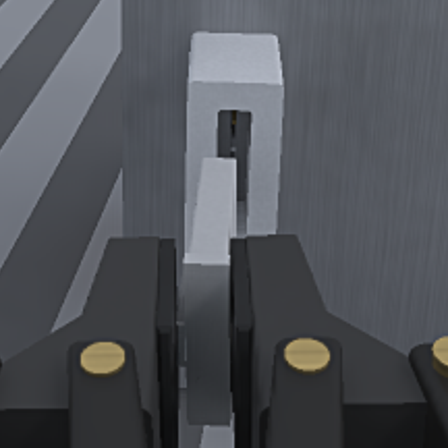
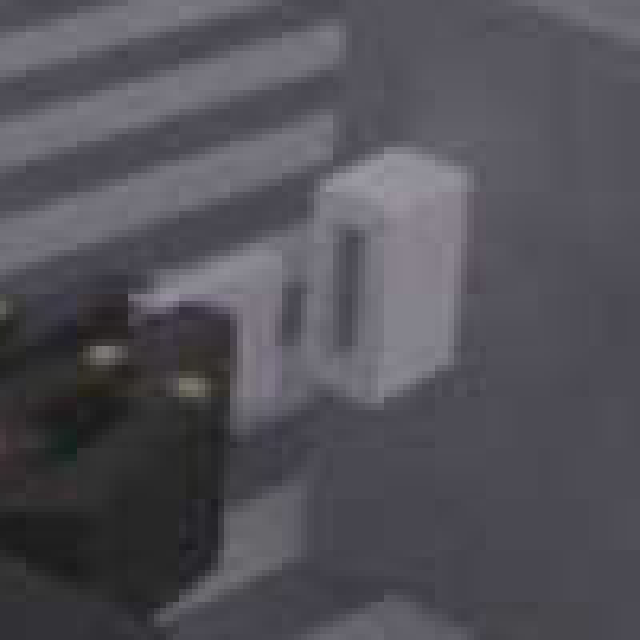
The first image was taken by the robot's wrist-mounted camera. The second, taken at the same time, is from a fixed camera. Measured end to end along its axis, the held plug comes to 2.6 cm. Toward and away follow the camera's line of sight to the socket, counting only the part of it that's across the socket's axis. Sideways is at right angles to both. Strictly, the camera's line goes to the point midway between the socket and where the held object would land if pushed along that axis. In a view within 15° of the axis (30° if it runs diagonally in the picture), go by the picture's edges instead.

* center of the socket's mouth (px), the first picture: [232, 174]
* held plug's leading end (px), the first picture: [219, 225]
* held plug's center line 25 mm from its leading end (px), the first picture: [207, 343]
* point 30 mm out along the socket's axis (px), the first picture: [233, 295]
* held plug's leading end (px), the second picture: [268, 321]
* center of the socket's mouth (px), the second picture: [344, 295]
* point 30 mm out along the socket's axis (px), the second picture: [208, 365]
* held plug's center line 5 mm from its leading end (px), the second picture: [244, 332]
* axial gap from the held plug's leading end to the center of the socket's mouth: 15.0 mm
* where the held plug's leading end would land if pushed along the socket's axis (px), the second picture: [335, 287]
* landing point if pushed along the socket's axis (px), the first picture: [220, 170]
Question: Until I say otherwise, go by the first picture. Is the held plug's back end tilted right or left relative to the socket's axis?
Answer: left
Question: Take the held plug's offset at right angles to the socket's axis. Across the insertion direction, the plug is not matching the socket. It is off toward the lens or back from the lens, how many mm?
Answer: Toward the lens, 0.7 mm.
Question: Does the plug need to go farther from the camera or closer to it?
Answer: Farther from the camera, by 0.7 mm.
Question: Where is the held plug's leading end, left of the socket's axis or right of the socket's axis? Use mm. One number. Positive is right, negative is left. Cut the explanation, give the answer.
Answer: -2.0
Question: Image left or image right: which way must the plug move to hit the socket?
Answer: Image right
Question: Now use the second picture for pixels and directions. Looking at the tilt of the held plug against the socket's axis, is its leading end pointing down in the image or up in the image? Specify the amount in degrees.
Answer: down, 2°
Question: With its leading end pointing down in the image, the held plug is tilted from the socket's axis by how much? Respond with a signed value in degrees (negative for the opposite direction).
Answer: 2
